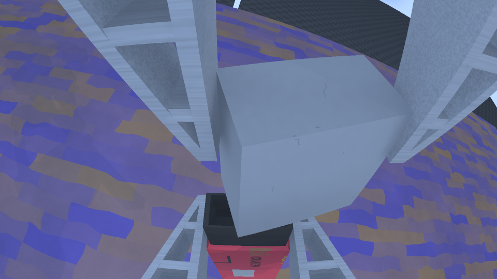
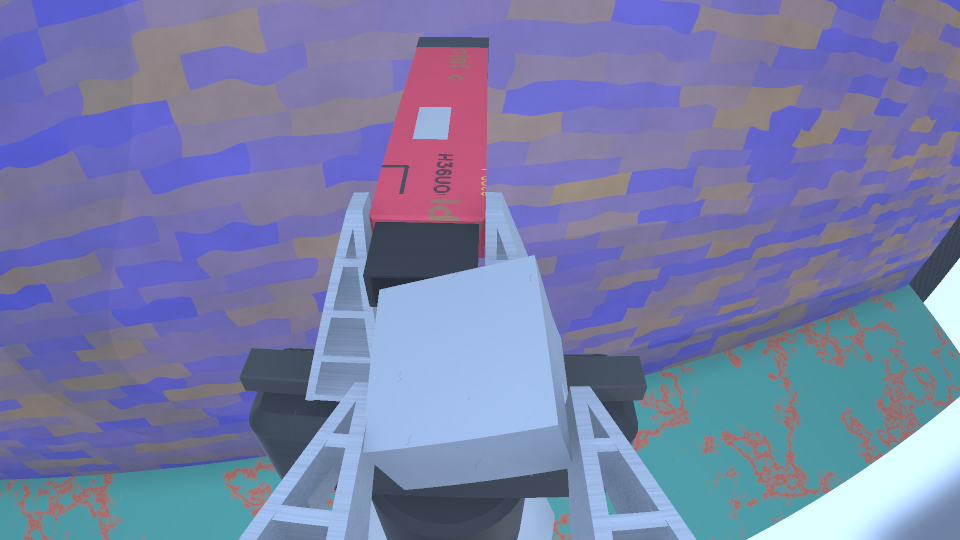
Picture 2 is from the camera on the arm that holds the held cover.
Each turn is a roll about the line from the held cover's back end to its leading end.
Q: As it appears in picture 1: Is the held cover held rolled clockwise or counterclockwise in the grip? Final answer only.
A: counterclockwise

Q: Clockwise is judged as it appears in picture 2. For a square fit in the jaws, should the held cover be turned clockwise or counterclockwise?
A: clockwise

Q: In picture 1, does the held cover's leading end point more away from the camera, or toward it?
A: away

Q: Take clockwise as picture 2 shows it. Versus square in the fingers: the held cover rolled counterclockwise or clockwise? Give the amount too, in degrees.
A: counterclockwise, 17 degrees
